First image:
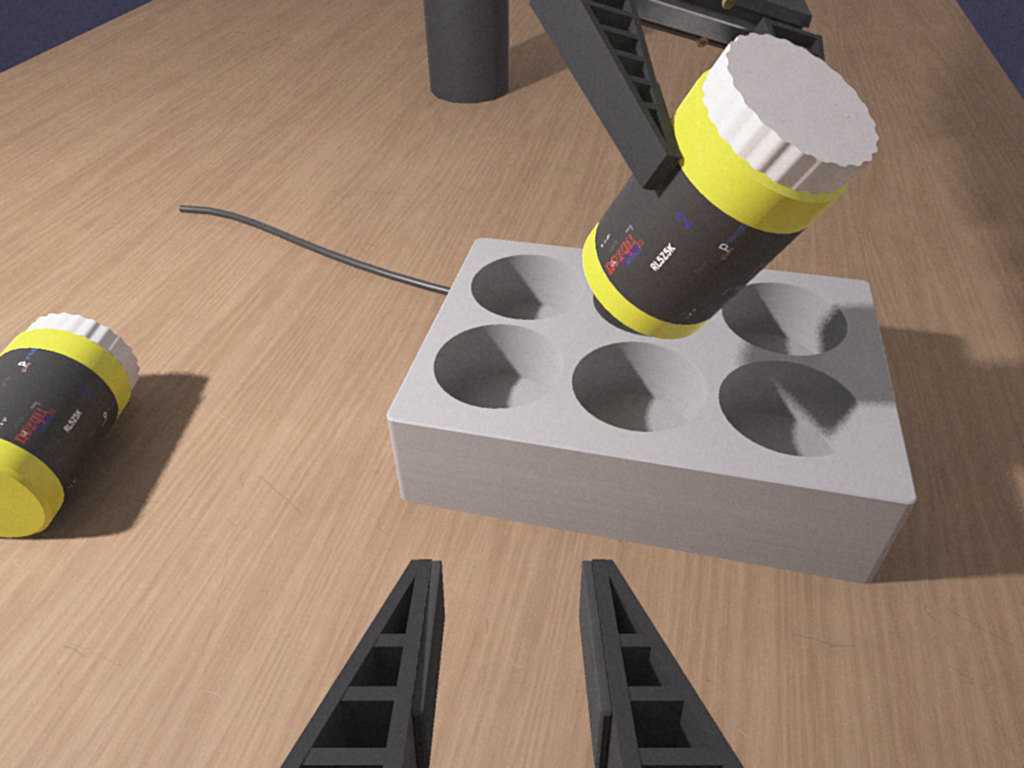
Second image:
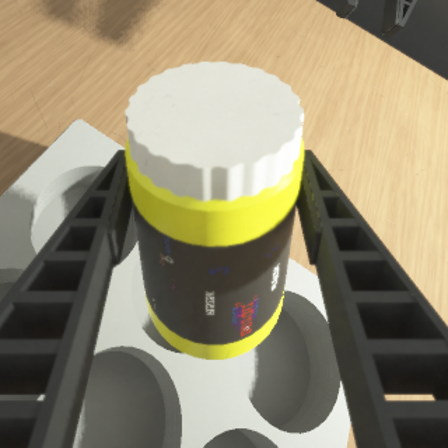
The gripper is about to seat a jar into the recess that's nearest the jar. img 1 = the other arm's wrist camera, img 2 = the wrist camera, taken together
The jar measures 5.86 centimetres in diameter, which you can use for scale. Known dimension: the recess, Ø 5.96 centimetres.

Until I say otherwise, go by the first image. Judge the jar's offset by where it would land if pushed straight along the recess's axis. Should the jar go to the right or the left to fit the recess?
It should go to the right.
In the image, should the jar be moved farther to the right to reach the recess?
Yes
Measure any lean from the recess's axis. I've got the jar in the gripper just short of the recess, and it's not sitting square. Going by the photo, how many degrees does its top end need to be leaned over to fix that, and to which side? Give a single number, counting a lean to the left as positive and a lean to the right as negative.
25°
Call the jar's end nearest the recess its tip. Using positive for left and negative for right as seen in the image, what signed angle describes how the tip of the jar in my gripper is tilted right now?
25°
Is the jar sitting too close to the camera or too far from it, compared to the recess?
Too far
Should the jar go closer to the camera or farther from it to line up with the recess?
Closer
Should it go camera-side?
Yes.
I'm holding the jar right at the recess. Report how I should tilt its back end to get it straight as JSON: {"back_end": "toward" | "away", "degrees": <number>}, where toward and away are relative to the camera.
{"back_end": "away", "degrees": 12}
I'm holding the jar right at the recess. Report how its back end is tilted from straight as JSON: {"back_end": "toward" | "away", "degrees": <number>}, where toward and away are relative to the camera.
{"back_end": "toward", "degrees": 12}
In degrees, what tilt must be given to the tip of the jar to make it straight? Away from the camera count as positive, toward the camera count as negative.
-12°
